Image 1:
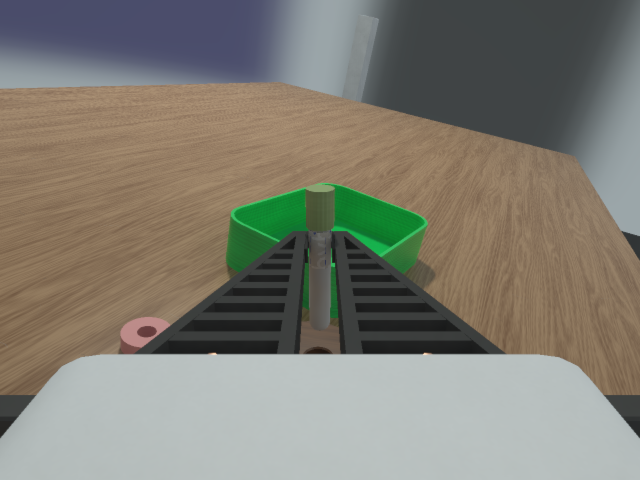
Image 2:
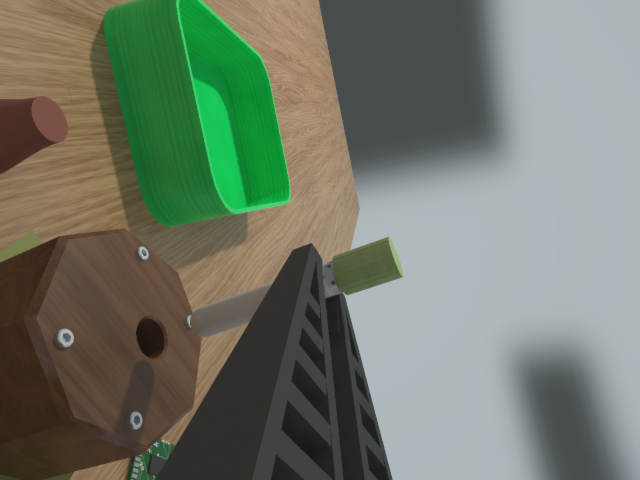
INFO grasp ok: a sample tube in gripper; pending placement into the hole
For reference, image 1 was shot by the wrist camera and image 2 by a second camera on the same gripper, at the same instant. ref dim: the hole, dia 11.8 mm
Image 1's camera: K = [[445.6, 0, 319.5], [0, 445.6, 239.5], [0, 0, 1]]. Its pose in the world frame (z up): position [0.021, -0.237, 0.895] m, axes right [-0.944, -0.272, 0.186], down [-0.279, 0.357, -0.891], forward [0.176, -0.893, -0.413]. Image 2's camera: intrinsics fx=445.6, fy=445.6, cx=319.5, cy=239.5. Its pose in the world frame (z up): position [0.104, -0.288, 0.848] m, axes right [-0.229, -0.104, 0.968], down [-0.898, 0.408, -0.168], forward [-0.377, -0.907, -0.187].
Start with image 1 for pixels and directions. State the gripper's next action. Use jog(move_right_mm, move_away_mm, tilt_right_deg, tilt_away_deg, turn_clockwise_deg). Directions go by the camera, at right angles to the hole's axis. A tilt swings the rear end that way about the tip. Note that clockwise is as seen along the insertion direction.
jog(-0.7, 0.0, 0, 0, 0)
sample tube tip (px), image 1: [319, 328]
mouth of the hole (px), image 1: [317, 355]
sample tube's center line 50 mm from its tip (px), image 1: [320, 214]
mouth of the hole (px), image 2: [152, 337]
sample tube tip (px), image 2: [193, 325]
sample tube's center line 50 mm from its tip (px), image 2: [358, 269]
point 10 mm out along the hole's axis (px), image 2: [181, 327]
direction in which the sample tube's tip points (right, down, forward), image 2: [-0.91, 0.33, 0.26]
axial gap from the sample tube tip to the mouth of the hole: 13.5 mm
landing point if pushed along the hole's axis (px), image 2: [154, 338]
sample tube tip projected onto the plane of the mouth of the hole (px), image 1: [319, 355]
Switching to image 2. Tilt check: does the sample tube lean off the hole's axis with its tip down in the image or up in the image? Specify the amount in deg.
0 degrees
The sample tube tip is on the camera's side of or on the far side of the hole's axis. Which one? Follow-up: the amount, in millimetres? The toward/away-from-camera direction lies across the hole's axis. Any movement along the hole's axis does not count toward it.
far side, 0.5 mm
